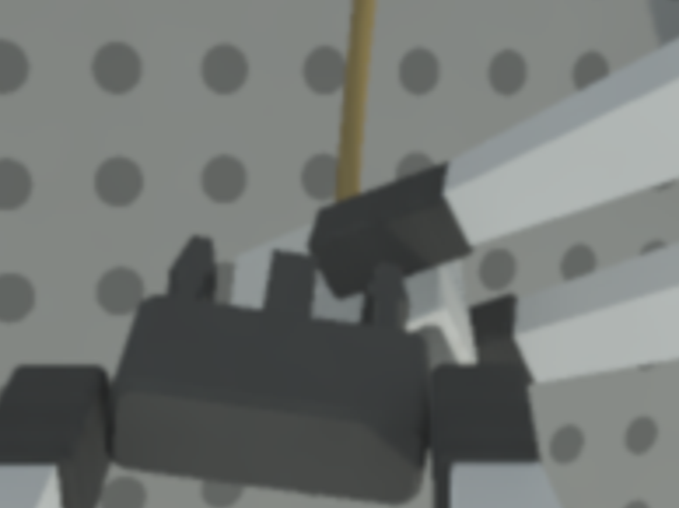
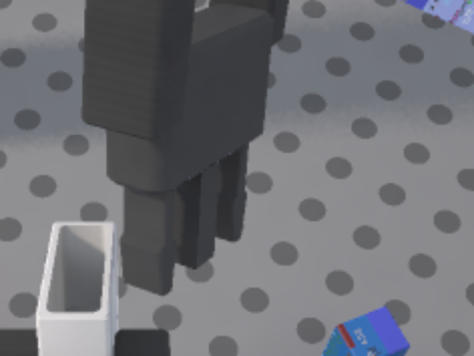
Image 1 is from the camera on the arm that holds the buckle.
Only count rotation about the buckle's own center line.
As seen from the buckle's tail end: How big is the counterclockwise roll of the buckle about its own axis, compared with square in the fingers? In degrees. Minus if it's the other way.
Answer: -9
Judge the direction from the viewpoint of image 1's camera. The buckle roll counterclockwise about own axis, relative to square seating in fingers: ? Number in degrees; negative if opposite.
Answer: -9
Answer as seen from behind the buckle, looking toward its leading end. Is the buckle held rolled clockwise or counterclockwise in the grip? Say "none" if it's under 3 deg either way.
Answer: clockwise
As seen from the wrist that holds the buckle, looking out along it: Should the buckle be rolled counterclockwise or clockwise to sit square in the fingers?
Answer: counterclockwise
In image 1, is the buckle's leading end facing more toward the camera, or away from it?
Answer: away
